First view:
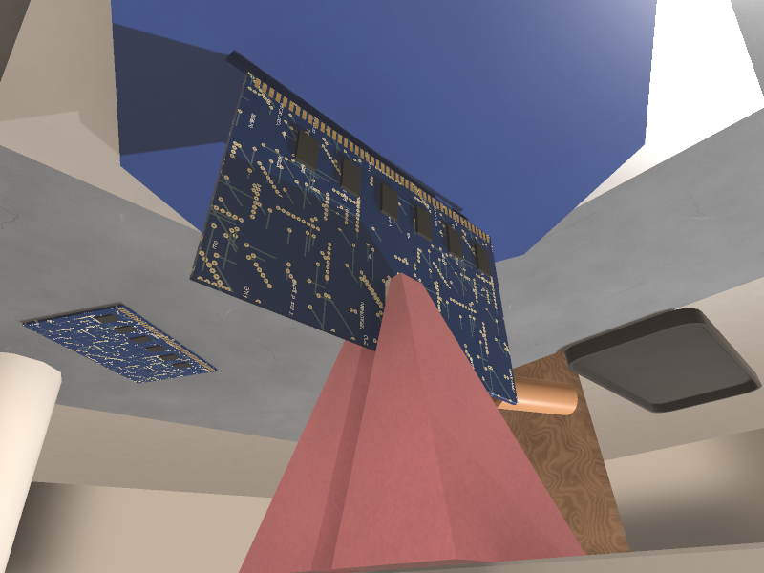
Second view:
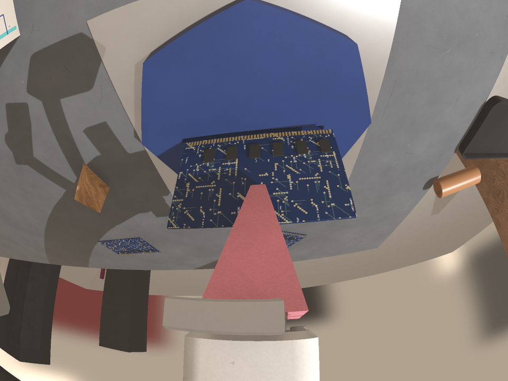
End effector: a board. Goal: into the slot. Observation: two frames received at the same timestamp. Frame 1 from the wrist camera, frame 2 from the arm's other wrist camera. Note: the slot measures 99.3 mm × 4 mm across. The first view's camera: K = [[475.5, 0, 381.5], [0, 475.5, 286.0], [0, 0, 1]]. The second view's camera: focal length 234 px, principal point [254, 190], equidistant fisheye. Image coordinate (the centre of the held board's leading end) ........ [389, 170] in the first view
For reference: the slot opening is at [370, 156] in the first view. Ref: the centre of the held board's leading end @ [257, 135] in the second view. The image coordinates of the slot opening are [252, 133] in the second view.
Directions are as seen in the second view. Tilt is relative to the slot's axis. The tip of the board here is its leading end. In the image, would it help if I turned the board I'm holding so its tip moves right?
No
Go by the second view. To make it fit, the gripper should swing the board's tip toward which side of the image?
Left
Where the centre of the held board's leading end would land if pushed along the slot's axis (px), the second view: [256, 127]
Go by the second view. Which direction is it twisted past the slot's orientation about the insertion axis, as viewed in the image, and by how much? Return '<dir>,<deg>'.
counterclockwise,4
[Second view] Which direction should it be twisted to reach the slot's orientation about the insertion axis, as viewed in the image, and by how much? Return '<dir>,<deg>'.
clockwise,4
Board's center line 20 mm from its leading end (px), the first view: [390, 218]
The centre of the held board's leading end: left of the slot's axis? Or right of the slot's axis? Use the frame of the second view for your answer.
Right
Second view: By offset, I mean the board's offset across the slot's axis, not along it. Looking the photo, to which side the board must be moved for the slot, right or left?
Left
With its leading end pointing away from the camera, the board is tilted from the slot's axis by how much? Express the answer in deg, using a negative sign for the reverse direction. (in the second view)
-1
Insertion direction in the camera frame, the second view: [-0.07, -0.82, 0.58]
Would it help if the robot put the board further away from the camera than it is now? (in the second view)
Yes
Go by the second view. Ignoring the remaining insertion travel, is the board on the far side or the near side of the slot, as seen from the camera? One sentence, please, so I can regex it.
It is on the near side.
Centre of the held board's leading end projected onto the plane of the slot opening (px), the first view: [388, 152]
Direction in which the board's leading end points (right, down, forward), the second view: [0.00, -0.83, 0.56]
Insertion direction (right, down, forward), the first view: [-0.06, -0.85, 0.53]
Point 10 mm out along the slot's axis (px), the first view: [372, 179]
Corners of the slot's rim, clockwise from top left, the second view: [181, 139], [323, 126], [322, 130], [182, 143]
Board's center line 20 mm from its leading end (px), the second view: [257, 158]
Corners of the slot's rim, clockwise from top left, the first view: [234, 51], [467, 219], [459, 224], [226, 62]
